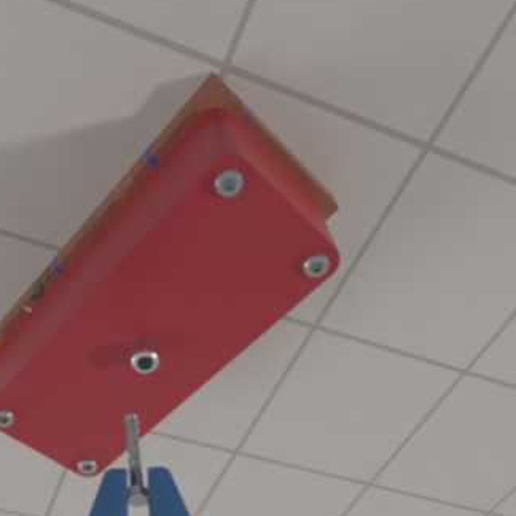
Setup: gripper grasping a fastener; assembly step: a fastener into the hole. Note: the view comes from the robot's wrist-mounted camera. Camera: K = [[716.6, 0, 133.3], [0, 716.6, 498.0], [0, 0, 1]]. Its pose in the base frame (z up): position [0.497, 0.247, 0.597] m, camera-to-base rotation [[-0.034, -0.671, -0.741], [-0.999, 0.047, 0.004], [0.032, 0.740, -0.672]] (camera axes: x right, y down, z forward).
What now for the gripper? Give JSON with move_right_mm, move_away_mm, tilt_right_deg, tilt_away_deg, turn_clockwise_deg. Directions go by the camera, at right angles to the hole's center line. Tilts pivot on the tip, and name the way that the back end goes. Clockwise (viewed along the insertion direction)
{"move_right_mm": 4.2, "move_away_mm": -4.6, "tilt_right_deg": -1, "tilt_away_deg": 1, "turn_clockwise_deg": 0}
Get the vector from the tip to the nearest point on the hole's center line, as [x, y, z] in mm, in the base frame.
[4.7, -4.2, 0.0]
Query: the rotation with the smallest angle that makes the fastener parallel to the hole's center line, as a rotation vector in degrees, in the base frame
[-1, -1, 0]
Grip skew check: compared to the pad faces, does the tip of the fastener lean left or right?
left
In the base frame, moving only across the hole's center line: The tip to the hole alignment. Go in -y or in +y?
-y
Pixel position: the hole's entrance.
(145, 363)
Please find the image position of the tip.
(131, 418)
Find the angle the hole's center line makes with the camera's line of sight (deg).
37 deg
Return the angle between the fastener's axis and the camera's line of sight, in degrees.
41 deg
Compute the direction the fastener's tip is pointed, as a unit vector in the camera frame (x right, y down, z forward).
[-0.06, -0.73, 0.68]
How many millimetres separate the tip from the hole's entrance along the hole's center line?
15.2 mm
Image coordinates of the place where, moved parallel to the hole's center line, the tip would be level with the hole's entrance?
(129, 378)
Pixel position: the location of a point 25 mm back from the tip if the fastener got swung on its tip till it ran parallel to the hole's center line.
(134, 494)
